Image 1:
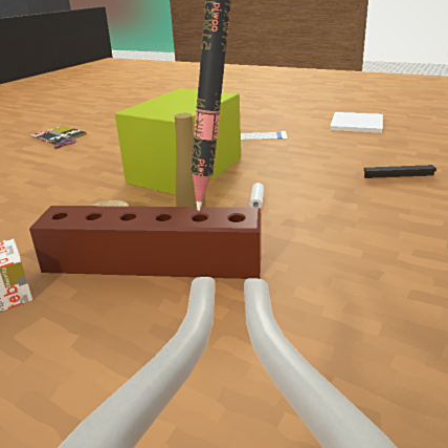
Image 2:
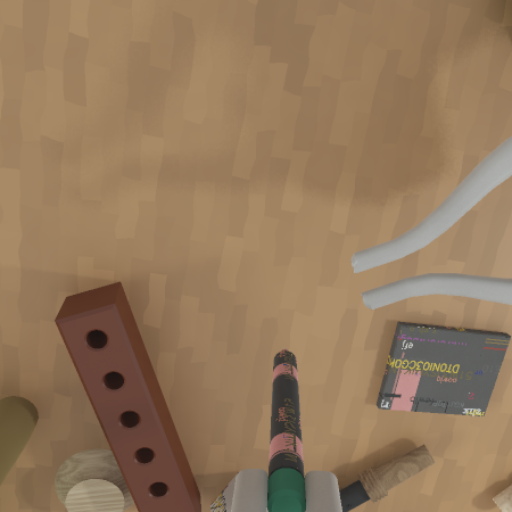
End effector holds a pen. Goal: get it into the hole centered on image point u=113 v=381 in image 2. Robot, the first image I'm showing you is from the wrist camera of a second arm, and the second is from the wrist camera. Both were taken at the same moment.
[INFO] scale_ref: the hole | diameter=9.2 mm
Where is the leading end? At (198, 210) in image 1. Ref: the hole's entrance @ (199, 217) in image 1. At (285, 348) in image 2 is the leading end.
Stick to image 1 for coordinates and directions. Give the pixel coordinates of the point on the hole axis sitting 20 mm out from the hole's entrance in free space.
(197, 186)

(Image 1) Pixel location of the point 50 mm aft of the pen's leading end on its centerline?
(211, 74)

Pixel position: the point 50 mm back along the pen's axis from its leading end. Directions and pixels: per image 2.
(285, 400)

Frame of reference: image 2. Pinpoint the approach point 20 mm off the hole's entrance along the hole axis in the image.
(109, 402)

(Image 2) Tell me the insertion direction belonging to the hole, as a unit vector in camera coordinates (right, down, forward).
[-0.16, -0.39, 0.91]

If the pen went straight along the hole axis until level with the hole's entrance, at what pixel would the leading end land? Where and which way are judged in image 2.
(266, 306)

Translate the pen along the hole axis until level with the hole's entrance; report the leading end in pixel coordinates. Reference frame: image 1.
(206, 308)

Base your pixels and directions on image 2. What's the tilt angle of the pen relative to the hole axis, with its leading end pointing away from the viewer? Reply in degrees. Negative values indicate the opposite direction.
+6

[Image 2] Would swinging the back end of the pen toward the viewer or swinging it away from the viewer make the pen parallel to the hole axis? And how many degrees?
Away, 6 degrees

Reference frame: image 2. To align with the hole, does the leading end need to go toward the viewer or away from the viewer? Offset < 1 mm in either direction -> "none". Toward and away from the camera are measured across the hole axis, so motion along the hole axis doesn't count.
Away

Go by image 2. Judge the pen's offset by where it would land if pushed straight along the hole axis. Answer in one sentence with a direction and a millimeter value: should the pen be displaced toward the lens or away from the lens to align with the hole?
It should be displaced 32.3 mm away from the lens.

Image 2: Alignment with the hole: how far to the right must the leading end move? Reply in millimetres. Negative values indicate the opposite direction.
-72.2

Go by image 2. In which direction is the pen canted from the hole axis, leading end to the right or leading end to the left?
Right

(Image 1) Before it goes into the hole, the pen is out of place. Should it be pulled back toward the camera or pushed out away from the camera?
Pushed out

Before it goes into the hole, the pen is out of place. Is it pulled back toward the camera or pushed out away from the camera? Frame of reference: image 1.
Pulled back
